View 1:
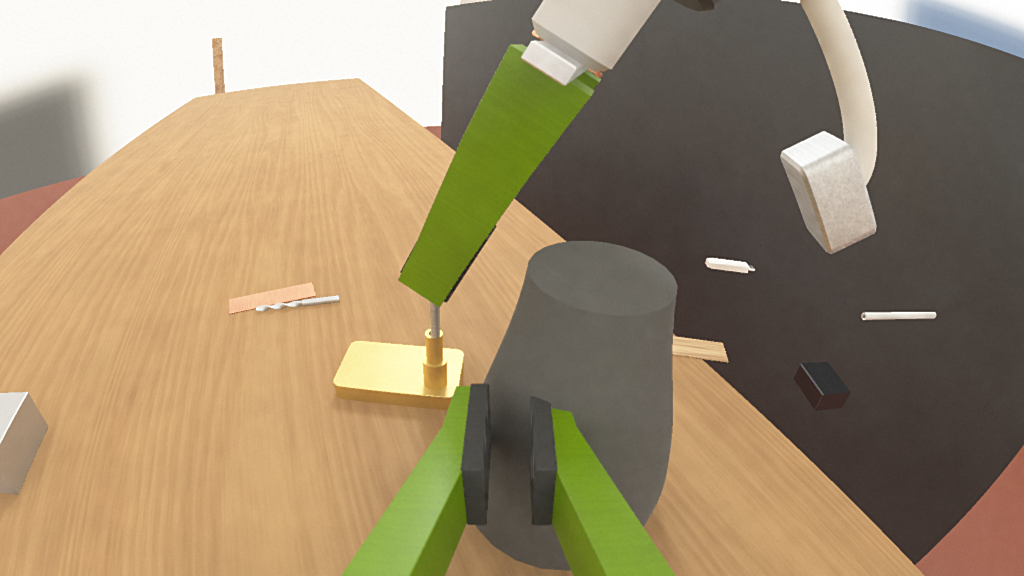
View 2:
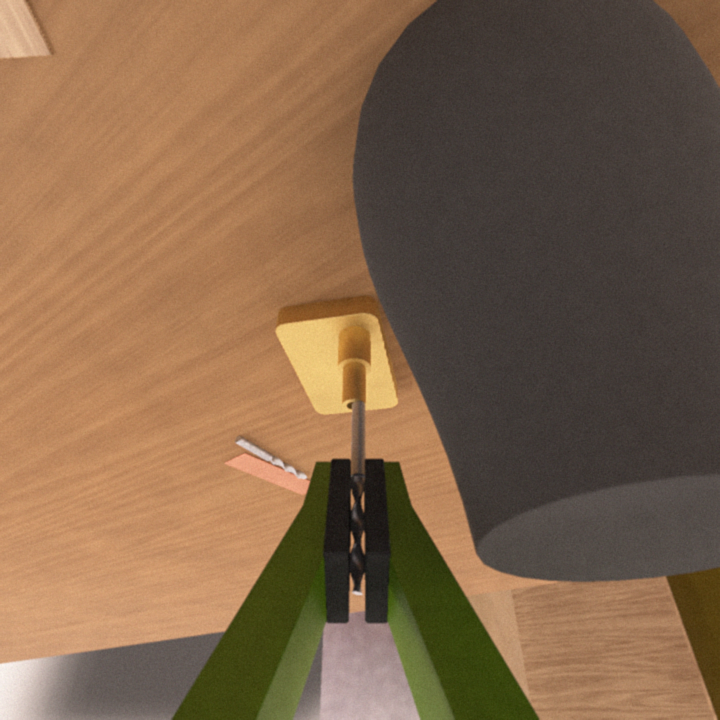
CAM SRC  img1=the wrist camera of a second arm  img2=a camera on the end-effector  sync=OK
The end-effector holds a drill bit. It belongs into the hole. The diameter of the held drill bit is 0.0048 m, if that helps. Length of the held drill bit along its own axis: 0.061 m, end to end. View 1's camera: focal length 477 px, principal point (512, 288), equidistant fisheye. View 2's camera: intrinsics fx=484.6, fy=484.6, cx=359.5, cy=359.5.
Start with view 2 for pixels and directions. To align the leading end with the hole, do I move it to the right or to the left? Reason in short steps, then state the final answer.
Leading end at (358, 404), hole at (354, 405)
Gap along the axis ≈ 0.2 mm
Pushed straight in, it lands at (358, 403)
Its miss has a component of 4.8 px to the right
Scale that way ≈ 2.85 px/mm
Offset = 4.8 / 2.85 = 1.7 mm
Answer: Left

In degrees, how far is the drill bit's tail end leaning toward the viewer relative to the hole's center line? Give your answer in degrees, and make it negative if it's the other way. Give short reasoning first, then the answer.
If it were straight, the drill bit would be seen about 58° from end-on
It's seen about 58° from end-on
Its tail end leans 58 - 58 = 0°
Answer: 0

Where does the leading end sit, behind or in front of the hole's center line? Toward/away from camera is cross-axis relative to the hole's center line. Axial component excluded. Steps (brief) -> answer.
View 2: leading end at (358, 404), hole at (354, 405)
View 1: leading end at (435, 335), hole at (433, 333)
Let g be the gap along the axis, d the offset away from view 2's camera, and s the offset to the right in view 2
s ≈ 1.7 mm
In view 2 it looks -0.6 mm out along the axis: 0.85 g + 0.53 d = -0.6
In view 1 it looks 0.7 mm across the axis (right is positive): -0.93 d - 0.37 s = 0.7
Solving: g = 0.2 mm, d = -1.4 mm
Answer: In front
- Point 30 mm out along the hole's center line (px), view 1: (432, 279)
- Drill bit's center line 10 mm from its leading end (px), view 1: (435, 318)
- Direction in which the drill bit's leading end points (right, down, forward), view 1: [-0.07, 0.86, 0.50]
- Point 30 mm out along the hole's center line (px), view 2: (353, 486)
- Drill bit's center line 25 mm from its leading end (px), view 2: (358, 470)
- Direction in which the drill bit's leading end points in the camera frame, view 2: [0.01, -0.79, 0.61]
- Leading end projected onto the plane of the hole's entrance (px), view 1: (435, 335)
